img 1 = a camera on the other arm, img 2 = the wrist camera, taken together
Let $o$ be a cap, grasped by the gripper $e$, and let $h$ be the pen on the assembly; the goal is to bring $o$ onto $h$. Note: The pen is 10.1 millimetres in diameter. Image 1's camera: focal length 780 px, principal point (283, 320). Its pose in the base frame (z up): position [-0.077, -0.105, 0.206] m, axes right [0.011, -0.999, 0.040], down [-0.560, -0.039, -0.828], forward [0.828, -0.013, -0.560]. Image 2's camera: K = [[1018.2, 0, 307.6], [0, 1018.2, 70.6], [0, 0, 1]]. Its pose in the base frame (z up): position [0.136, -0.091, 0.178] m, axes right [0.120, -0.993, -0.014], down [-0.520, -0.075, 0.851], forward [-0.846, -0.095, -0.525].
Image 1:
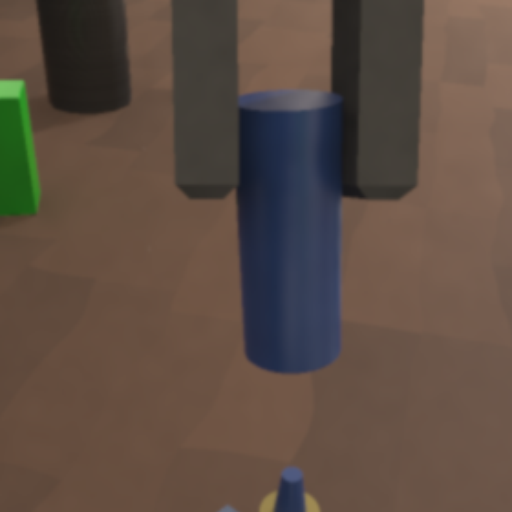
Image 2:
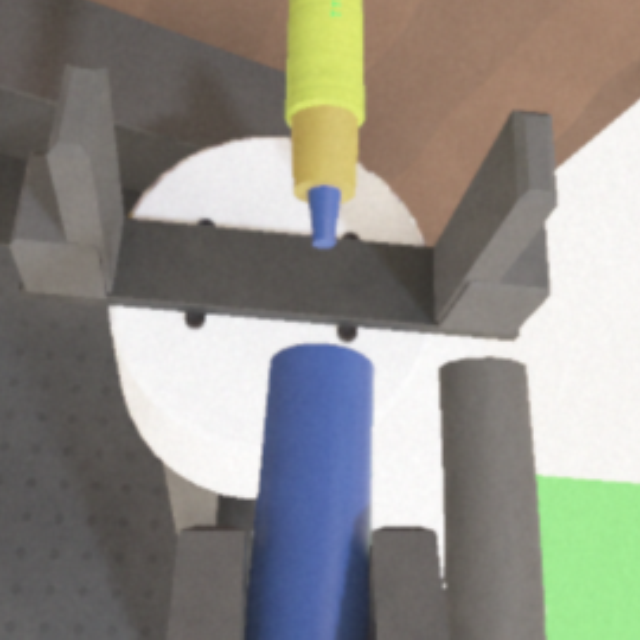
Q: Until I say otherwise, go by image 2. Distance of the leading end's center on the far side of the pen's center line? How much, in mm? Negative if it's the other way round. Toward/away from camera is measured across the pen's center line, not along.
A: -5.4
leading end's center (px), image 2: (322, 364)
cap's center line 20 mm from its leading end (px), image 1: (289, 211)
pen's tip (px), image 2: (323, 243)
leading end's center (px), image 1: (292, 350)
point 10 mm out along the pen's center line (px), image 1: (295, 422)
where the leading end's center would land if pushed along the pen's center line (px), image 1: (286, 448)
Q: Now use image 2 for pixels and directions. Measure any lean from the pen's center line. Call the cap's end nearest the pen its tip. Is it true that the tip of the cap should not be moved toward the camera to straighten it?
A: No
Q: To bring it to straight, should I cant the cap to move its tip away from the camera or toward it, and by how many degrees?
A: Tip toward the camera, 8°
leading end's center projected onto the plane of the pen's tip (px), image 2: (323, 228)
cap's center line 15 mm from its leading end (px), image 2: (314, 488)
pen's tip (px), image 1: (292, 474)
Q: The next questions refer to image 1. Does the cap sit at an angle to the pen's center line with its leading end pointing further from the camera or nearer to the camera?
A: nearer
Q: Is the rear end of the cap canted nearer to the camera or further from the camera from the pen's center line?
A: further
